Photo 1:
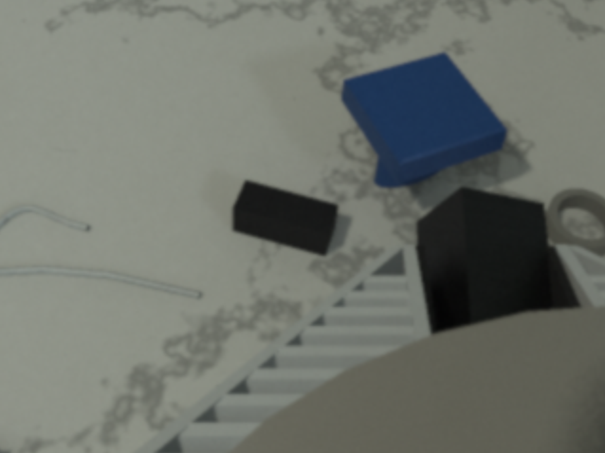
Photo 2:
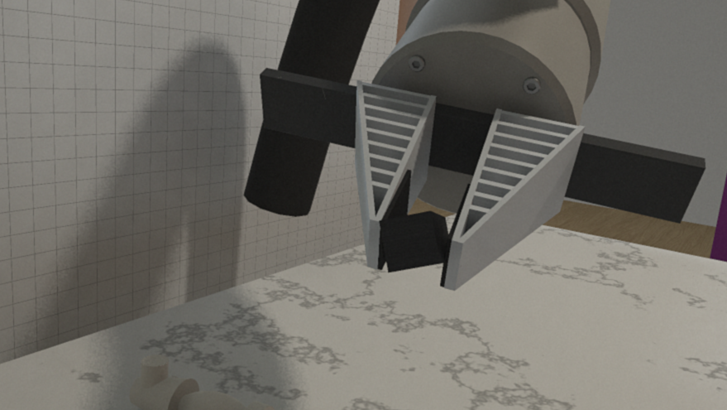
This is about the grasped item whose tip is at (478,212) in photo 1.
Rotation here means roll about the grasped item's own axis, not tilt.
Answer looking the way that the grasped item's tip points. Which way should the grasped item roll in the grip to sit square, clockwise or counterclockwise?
counterclockwise
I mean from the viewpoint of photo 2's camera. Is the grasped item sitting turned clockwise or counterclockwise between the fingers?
counterclockwise
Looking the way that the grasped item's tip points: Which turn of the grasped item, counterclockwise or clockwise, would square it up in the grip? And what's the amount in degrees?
counterclockwise, 25 degrees
